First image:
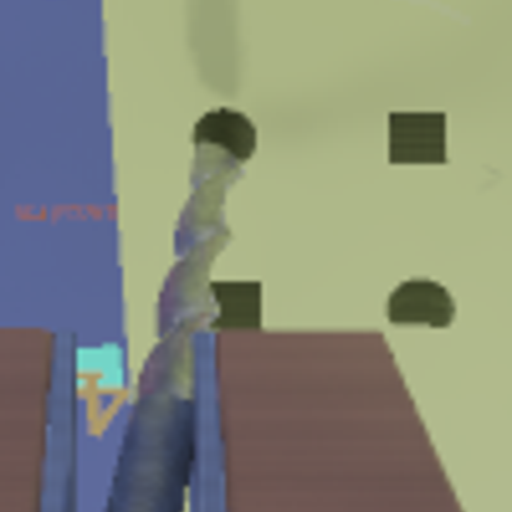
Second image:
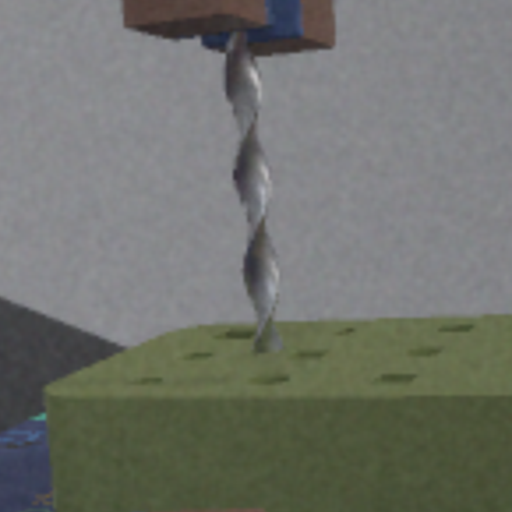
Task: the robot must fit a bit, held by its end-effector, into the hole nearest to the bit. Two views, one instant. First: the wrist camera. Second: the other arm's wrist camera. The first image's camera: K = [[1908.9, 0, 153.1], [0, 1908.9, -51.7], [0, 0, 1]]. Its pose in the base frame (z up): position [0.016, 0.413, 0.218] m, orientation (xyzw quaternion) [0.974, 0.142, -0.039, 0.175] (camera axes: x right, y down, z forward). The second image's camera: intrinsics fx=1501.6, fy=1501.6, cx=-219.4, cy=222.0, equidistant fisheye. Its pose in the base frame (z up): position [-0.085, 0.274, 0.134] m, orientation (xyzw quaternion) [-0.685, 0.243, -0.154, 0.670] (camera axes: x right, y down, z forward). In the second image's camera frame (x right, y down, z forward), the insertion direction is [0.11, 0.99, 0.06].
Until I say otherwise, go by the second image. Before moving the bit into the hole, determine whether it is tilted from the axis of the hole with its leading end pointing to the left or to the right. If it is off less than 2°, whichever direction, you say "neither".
neither
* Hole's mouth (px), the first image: (224, 138)
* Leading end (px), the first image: (220, 159)
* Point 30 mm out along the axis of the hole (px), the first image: (169, 395)
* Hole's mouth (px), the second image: (267, 380)
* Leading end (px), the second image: (267, 351)
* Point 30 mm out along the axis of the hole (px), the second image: (237, 48)
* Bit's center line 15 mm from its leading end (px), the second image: (253, 185)
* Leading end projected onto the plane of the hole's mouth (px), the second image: (269, 380)
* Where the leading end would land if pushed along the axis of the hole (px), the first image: (224, 141)

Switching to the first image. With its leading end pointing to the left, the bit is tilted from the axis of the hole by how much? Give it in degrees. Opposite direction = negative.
0
